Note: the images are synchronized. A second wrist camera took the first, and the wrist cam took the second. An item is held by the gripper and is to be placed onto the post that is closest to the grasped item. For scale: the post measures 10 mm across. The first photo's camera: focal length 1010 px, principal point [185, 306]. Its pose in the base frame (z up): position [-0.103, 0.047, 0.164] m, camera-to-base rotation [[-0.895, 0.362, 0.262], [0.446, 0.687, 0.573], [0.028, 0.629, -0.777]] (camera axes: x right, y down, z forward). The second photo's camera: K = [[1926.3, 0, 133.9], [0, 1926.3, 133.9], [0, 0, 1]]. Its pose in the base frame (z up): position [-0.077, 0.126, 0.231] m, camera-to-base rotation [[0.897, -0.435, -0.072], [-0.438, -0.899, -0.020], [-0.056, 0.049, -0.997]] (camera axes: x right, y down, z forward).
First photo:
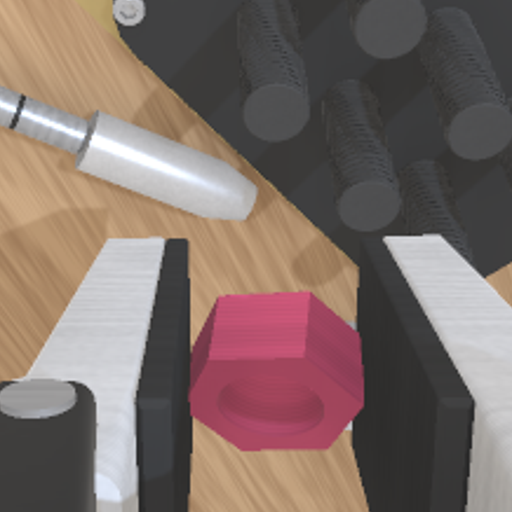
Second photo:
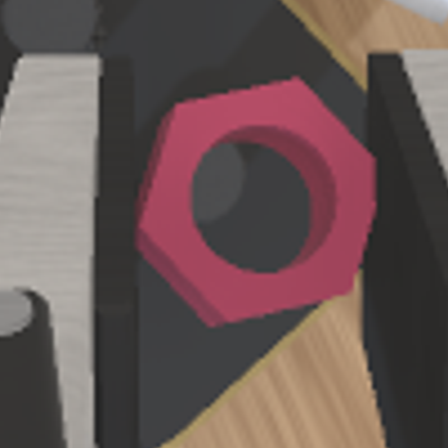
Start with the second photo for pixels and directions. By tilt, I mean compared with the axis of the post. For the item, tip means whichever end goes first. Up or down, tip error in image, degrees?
Down 8°

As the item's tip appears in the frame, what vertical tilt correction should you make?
Tip tilted up

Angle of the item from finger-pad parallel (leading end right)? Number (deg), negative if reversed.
-7

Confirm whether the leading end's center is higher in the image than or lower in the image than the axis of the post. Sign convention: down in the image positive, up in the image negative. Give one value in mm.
1.7

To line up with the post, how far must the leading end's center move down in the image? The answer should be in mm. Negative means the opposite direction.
-1.7

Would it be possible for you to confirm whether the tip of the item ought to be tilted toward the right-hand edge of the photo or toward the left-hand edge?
It ought to be tilted toward the right-hand edge.

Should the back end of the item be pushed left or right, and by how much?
Left, 7°

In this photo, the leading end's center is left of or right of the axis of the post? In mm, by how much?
2.0 mm right

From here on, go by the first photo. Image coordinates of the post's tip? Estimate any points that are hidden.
[275, 114]

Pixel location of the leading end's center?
[277, 341]

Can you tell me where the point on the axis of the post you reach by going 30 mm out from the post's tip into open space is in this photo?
[286, 244]

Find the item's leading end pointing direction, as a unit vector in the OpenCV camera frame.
[0.15, -0.76, 0.63]

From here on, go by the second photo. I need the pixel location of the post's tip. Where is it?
[198, 174]

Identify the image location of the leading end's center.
[243, 211]

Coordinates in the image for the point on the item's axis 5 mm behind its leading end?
[255, 203]

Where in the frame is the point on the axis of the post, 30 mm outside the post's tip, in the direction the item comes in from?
[209, 182]

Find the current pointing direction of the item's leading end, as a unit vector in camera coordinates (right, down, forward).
[-0.12, 0.15, 0.98]

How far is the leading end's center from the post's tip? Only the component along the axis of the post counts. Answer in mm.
48.6 mm

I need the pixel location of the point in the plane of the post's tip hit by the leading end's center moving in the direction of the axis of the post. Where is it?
[218, 191]

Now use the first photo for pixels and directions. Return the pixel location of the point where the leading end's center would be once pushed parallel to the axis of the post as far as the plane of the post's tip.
[262, 103]

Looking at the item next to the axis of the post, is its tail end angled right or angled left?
left
